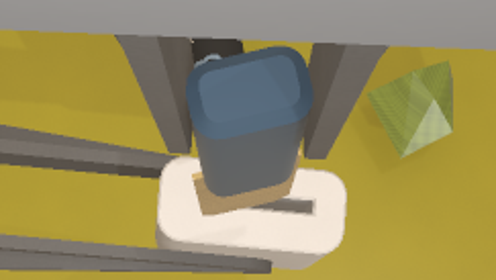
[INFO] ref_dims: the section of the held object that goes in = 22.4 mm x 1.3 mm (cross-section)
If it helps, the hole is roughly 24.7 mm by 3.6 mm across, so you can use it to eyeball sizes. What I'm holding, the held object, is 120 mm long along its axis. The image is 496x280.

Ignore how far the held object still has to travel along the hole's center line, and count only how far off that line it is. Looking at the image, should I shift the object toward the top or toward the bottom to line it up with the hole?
Shift it toward the top of the image.
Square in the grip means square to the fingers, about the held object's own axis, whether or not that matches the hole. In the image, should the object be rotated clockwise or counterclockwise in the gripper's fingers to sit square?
clockwise
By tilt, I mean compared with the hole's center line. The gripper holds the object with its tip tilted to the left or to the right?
The tip is tilted to the right.
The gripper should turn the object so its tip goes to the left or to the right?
So the tip goes to the left.
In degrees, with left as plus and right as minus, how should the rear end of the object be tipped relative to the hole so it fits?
-5°
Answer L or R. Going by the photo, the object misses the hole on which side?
L
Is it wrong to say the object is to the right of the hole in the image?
Yes
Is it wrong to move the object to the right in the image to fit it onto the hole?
No
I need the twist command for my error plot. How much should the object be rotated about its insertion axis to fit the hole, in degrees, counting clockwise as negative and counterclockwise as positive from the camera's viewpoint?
-18°
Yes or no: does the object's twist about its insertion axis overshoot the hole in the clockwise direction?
No
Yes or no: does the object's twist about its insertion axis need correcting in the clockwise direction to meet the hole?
Yes
